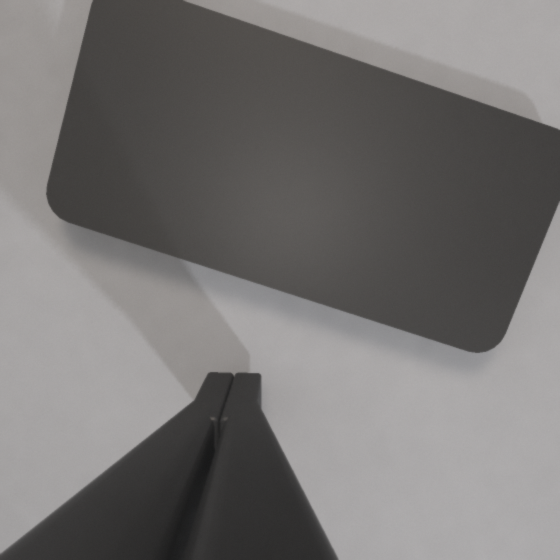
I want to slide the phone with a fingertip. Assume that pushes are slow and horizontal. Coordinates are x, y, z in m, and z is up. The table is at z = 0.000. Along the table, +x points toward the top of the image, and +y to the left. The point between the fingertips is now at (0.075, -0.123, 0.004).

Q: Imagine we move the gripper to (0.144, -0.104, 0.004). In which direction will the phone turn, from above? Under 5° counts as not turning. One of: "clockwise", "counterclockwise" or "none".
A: clockwise
